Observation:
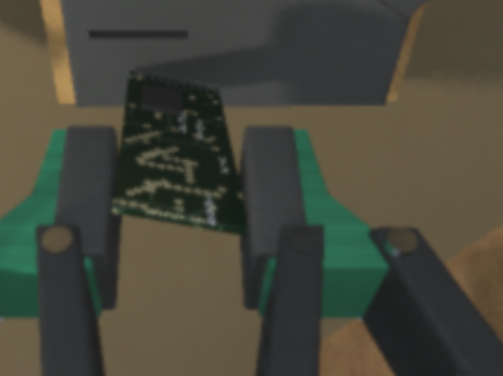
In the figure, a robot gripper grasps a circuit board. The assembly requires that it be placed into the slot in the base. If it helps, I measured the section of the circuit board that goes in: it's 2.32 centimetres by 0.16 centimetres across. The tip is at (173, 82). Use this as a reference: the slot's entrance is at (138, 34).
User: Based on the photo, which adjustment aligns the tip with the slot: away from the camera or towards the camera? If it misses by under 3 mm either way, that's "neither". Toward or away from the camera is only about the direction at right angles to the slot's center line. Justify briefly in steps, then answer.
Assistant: Tip at (173, 82), slot at (138, 34)
Gap along the axis ≈ 2.1 mm
Pushed straight in, it lands at (173, 77)
Its miss has a component of 41.2 px away from the camera
Scale that way ≈ 3.22 px/mm
Offset = 41.2 / 3.22 = 12.8 mm
Answer: towards
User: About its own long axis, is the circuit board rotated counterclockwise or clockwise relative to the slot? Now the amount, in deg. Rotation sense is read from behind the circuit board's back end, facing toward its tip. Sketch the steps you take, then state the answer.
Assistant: Across its tip, its midline runs from (128, 73) to (217, 91)
Matched to the slot, that would run from (128, 83) to (219, 81)
So it's rolled about 13° clockwise
Answer: 13° clockwise
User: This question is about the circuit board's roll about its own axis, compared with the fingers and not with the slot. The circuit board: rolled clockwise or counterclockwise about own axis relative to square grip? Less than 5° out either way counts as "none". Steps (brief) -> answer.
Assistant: Across its tip, its midline runs from (128, 73) to (217, 91)
Square in the fingers, that would run from (127, 82) to (219, 81)
So it's rolled about 13° clockwise
Answer: clockwise
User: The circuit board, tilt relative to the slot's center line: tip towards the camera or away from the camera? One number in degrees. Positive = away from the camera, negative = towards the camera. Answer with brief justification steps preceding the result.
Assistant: If it were straight, the circuit board would be seen about 40° from end-on
It's seen about 21° from end-on
Its back end leans 40 - 21 = 19° towards the camera, so its tip points away from the camera
Answer: 19
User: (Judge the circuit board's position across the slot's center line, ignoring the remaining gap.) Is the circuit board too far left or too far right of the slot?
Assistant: right
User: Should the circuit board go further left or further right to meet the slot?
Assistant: left
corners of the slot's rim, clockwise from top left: (88, 30), (188, 30), (188, 38), (89, 39)
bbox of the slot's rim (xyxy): [88, 30, 188, 39]
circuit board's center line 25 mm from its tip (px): (176, 122)
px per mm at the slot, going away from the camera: 3.4
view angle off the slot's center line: 36°
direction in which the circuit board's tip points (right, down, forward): [-0.03, -0.45, 0.89]
